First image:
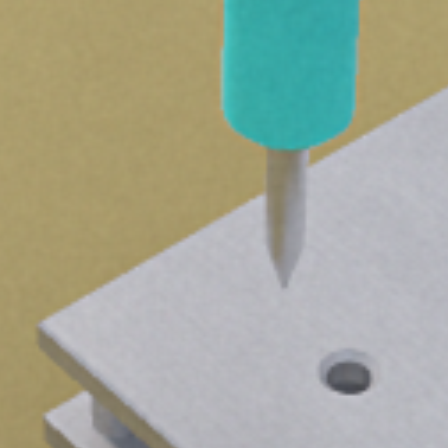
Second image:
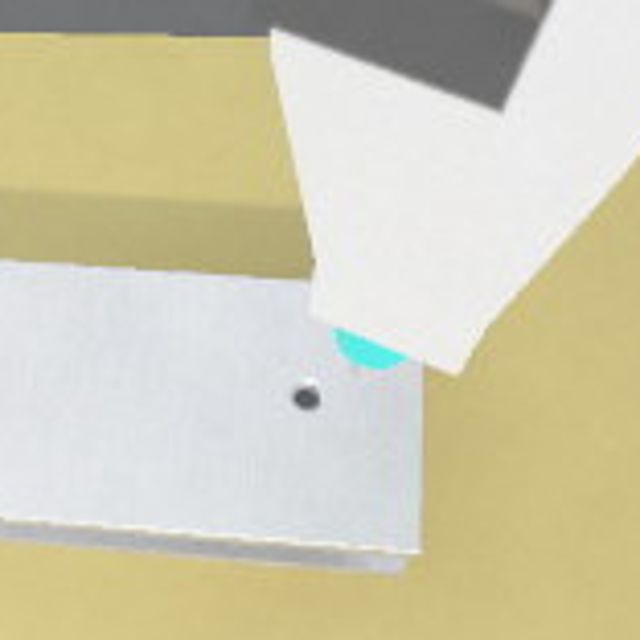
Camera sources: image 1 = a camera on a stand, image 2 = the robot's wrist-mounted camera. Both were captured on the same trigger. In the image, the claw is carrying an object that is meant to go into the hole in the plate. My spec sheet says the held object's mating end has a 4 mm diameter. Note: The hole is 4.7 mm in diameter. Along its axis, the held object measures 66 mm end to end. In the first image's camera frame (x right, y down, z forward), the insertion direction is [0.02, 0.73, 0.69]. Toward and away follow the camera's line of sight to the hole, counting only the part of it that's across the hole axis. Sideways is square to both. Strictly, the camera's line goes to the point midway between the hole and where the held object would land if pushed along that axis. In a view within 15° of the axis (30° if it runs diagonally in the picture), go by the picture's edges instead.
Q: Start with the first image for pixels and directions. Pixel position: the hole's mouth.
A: [349, 371]

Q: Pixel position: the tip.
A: [283, 286]

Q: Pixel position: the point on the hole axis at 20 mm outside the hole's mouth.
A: [355, 227]

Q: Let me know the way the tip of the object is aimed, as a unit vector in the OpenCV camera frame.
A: [0.01, 0.75, 0.66]

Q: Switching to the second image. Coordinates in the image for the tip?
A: [358, 383]

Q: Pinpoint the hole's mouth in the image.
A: [307, 394]

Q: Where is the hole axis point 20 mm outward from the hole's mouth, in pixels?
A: [321, 350]

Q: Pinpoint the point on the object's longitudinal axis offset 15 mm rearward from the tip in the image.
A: [370, 348]

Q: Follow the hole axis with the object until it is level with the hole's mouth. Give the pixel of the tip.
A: [345, 412]

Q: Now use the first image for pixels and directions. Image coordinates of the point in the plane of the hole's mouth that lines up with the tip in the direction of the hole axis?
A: [282, 387]

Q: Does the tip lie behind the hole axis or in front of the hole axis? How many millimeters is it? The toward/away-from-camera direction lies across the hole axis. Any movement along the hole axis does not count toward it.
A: in front, 2 mm

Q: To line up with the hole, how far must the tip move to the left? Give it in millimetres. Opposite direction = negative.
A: -7

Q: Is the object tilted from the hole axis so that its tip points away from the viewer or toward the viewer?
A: toward

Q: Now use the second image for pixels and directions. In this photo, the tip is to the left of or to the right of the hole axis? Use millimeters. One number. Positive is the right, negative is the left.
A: 7

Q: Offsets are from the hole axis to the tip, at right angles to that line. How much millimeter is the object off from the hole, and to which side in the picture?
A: 7 mm to the right
